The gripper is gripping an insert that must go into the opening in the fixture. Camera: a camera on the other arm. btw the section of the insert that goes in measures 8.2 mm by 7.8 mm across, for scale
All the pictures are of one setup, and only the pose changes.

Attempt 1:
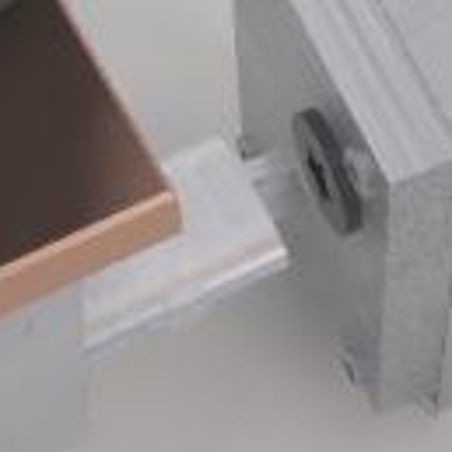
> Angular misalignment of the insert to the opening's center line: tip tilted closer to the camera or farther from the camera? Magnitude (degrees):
2° farther
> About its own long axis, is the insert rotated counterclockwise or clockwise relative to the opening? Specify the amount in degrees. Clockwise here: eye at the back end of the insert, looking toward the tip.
4° counterclockwise

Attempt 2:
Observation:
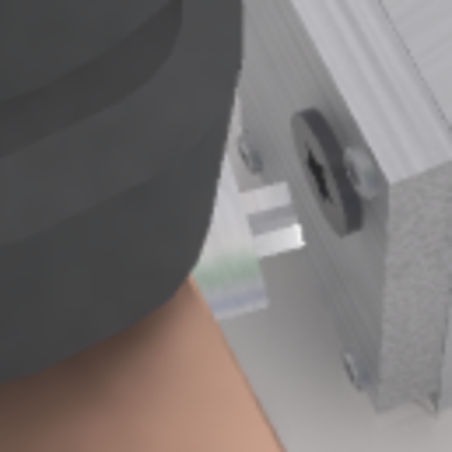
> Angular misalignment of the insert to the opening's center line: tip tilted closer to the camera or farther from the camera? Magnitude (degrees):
4° closer
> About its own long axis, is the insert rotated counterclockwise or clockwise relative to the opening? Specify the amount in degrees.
12° clockwise

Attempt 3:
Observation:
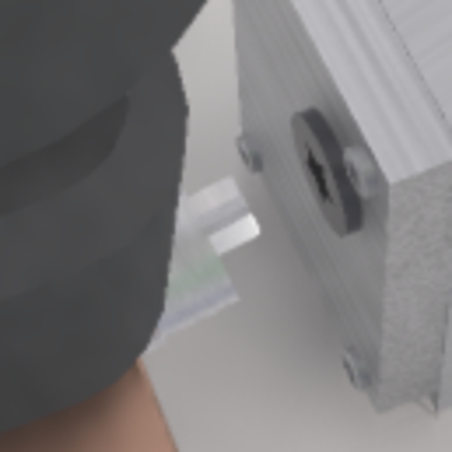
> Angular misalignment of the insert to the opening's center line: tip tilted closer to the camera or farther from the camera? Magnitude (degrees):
6° closer
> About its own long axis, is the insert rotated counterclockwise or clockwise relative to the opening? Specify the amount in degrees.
11° clockwise

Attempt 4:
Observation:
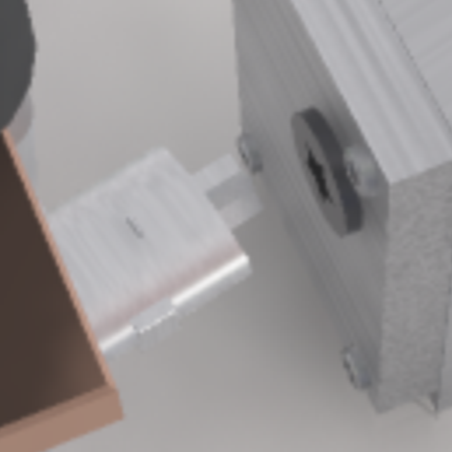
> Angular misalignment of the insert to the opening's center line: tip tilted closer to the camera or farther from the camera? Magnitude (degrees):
5° farther
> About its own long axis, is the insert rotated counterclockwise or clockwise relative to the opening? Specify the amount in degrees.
0°

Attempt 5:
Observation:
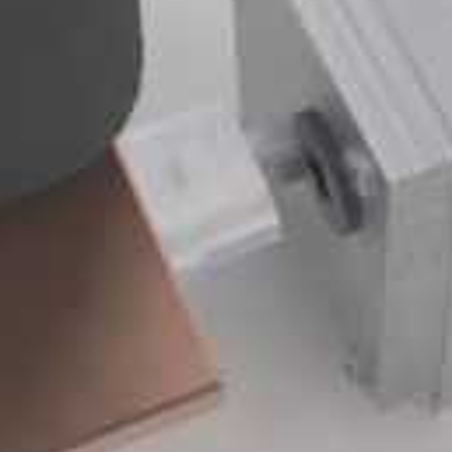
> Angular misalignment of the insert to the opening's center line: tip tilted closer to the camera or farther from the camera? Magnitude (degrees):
0°
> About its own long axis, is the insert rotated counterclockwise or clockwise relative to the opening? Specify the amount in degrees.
7° clockwise
